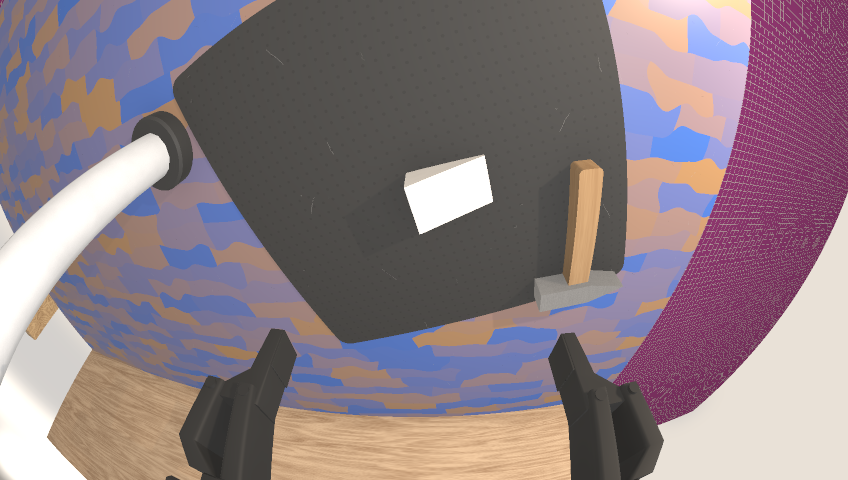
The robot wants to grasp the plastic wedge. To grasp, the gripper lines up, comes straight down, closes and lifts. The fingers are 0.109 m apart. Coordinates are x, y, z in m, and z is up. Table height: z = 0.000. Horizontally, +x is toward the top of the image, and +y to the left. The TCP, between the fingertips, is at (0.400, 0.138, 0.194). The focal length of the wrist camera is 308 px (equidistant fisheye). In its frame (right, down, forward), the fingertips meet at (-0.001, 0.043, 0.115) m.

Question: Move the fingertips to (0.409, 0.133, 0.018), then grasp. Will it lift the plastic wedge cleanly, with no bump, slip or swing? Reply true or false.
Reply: false
